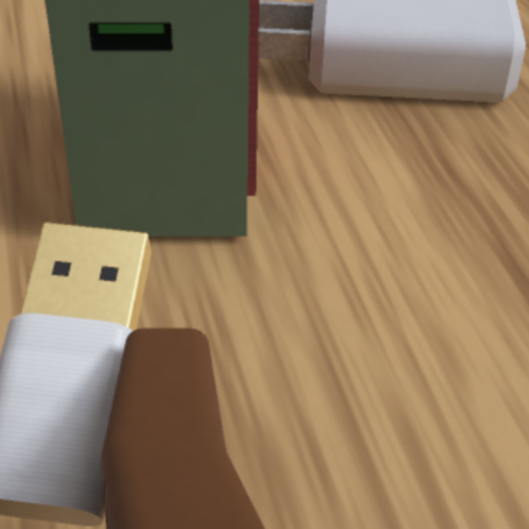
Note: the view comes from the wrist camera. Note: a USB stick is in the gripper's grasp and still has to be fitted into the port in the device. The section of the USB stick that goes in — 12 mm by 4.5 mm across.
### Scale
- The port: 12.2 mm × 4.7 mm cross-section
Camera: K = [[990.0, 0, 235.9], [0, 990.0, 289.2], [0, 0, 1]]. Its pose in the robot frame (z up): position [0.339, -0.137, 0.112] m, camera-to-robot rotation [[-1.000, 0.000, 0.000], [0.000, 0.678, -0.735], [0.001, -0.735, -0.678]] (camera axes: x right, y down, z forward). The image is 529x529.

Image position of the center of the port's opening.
[131, 37]
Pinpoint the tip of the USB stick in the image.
[98, 236]
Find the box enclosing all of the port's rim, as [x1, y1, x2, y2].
[88, 22, 172, 51]
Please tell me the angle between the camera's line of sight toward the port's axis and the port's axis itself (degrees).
29°
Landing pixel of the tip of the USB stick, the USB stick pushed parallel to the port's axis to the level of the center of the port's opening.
[130, 37]
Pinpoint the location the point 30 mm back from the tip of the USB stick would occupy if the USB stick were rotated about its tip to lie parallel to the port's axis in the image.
[64, 445]
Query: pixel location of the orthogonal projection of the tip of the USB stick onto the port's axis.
[99, 236]
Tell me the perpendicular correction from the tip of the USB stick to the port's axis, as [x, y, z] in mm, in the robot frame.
[-0.1, 0.0, 0.0]
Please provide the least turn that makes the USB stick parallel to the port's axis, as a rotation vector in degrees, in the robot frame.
[20, 0, 8]
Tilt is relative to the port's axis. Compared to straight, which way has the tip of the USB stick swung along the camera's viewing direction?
Toward the camera
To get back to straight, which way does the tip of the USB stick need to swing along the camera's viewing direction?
Away from the camera
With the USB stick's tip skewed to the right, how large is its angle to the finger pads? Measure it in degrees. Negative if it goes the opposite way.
8
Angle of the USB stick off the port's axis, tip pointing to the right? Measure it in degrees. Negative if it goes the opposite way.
3
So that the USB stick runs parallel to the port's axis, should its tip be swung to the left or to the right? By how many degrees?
left, 3°
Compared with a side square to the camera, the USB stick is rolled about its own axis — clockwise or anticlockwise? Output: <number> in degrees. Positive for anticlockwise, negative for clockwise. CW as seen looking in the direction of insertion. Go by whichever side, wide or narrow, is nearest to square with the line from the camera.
15
